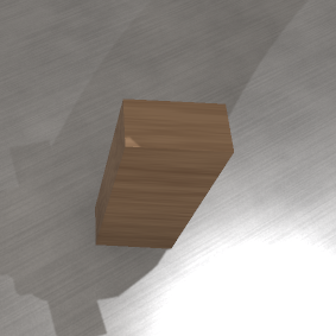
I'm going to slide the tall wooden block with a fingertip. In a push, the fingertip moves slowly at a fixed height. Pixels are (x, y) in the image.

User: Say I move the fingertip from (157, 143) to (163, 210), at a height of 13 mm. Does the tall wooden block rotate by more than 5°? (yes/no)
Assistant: yes
